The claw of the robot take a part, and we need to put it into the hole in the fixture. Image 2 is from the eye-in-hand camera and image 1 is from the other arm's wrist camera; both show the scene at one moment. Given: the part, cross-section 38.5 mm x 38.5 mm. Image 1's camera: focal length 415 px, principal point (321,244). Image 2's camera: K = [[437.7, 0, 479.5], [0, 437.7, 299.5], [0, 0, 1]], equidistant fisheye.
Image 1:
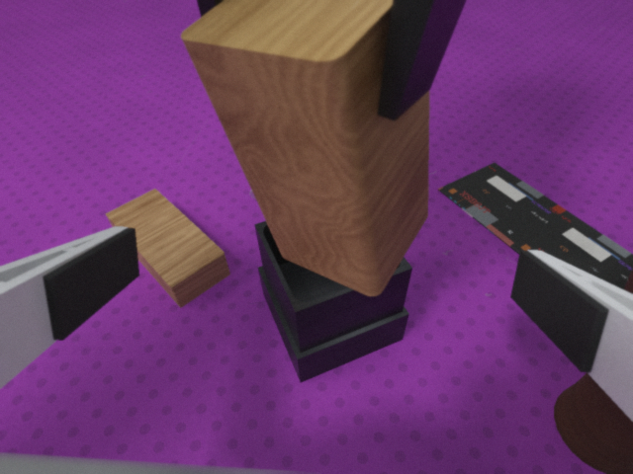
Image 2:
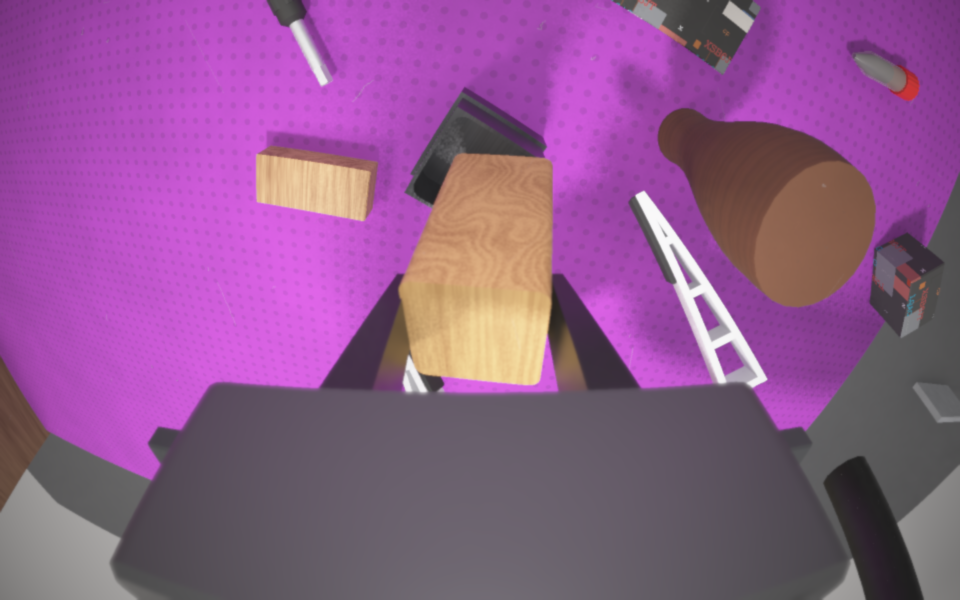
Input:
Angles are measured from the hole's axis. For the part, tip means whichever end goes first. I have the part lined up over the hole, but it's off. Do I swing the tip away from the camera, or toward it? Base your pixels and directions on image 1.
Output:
Toward the camera.
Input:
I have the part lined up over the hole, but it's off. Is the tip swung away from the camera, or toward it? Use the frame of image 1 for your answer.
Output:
Away from the camera.
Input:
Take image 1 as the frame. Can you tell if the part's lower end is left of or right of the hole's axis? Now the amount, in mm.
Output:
right, 9 mm
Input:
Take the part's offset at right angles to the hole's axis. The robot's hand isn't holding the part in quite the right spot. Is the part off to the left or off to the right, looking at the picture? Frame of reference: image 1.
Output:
It's off to the right.
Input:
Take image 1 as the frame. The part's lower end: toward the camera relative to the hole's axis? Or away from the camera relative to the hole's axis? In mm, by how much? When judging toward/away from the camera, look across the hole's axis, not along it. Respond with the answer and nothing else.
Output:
toward, 9 mm
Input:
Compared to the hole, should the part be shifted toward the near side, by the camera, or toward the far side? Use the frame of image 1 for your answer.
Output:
Toward the far side, 9 mm.
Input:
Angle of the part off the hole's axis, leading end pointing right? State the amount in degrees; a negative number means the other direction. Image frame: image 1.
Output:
10
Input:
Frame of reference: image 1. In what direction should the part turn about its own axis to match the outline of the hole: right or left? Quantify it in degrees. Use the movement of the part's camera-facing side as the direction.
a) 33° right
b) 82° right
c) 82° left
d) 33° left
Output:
d
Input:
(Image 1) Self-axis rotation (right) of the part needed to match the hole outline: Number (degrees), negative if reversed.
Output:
-33
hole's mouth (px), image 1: (329,245)
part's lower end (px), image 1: (354,233)
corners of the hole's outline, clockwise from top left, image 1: (259,225), (354,196), (406,266), (298,306)
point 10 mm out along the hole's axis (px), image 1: (329,226)
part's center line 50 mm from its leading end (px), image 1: (327,106)
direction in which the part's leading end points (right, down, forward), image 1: [0.19, 0.60, 0.78]
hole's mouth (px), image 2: (474,177)
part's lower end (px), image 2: (502,198)
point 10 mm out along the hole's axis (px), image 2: (473,185)
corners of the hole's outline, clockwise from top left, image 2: (458,112), (542,165), (488,238), (408,191)
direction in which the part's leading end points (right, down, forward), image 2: [0.14, -0.69, 0.71]
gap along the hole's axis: 16 mm
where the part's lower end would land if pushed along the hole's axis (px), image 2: (502,185)
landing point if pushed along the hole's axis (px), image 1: (352,263)
